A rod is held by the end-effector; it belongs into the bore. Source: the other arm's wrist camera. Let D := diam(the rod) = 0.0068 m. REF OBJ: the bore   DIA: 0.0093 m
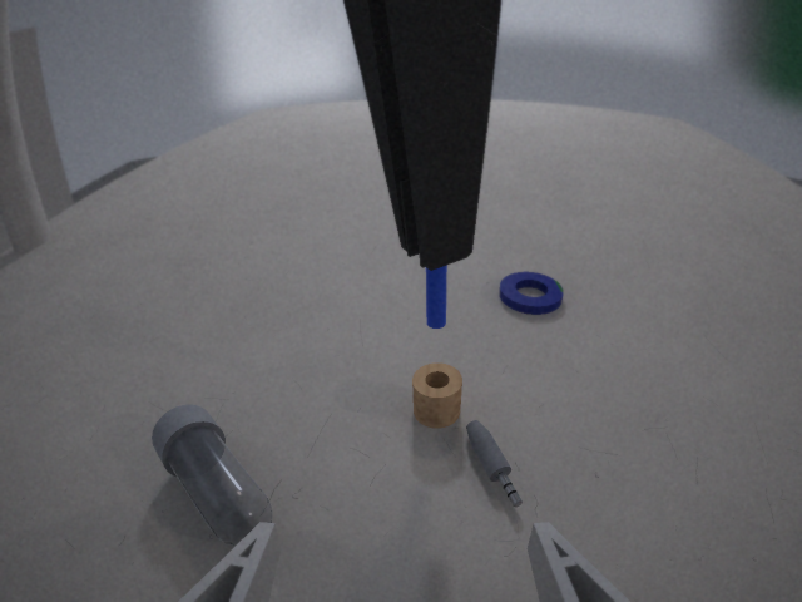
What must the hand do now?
It's lined up and straight, so slide it straight in.
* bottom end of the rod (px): (436, 322)
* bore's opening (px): (437, 379)
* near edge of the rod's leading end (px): (436, 328)
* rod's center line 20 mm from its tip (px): (436, 272)
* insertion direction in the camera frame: [0.04, 0.83, 0.56]
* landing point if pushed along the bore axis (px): (435, 379)
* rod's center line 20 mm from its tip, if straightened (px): (436, 272)
